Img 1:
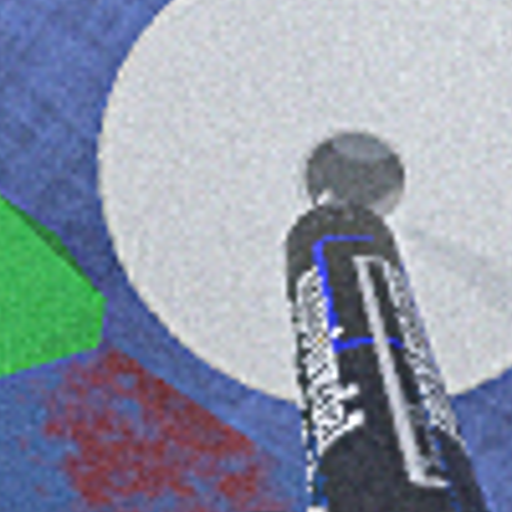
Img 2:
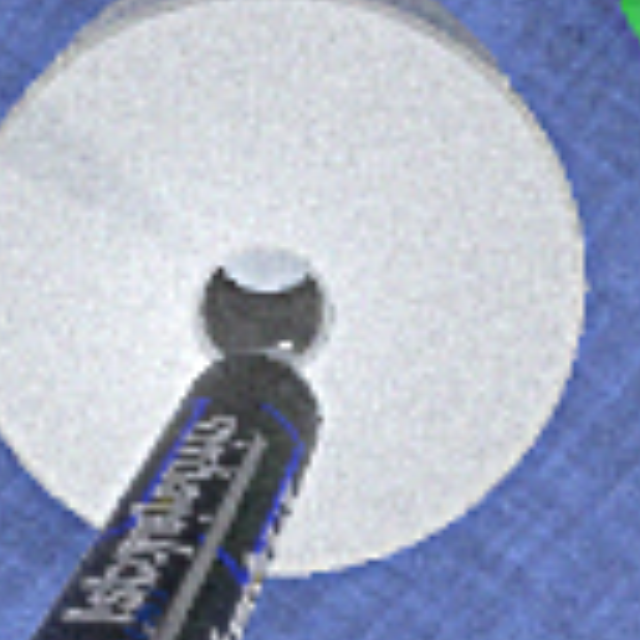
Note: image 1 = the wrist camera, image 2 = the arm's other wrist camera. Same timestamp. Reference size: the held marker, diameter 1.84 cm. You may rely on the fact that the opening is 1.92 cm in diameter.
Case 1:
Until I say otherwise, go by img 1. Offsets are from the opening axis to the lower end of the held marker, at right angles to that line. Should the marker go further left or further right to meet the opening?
right
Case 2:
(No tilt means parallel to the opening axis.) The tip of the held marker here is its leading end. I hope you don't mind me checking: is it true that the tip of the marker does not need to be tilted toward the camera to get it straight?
No
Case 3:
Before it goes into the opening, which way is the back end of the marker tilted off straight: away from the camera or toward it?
The back end is tilted 2° toward the camera.
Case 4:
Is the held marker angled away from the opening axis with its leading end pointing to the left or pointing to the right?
left
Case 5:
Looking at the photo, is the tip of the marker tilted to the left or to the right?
To the left.
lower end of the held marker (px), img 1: (328, 196)
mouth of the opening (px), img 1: (354, 182)
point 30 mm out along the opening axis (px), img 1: (343, 241)
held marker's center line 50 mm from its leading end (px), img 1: (352, 310)
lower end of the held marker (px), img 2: (286, 346)
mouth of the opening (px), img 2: (261, 313)
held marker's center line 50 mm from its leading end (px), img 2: (217, 487)
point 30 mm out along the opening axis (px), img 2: (255, 383)
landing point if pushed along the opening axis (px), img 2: (287, 321)
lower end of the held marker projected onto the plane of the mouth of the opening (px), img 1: (333, 176)
